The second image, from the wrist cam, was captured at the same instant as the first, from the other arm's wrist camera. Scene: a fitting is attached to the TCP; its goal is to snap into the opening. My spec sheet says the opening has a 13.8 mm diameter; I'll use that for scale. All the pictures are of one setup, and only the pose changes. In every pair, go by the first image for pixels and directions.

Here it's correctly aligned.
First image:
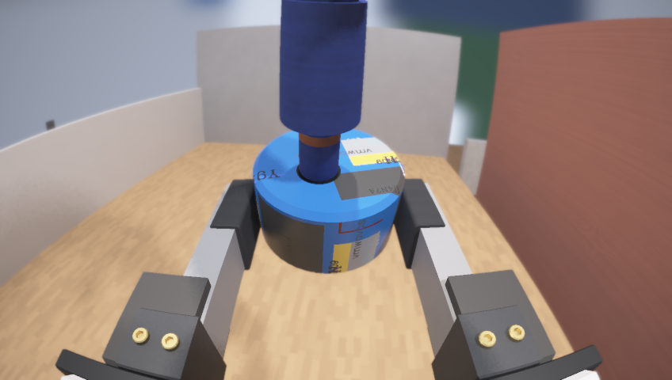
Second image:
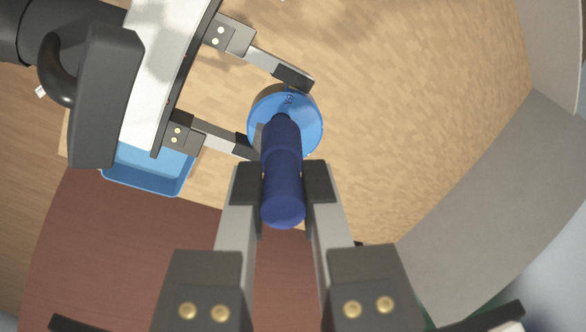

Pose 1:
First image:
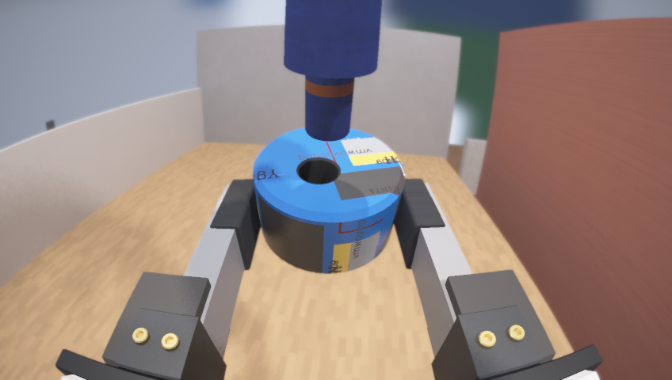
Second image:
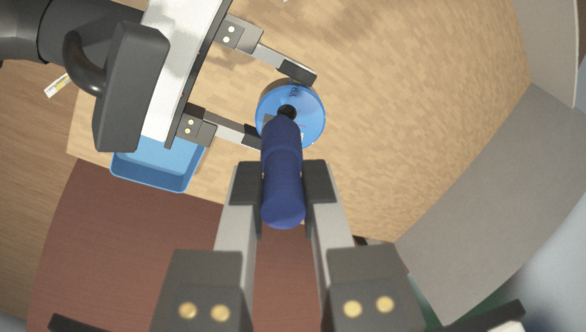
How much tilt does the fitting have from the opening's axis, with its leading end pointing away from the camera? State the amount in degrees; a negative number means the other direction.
0

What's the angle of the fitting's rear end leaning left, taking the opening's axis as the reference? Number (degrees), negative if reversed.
0

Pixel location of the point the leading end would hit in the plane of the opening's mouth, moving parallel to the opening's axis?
(325, 177)
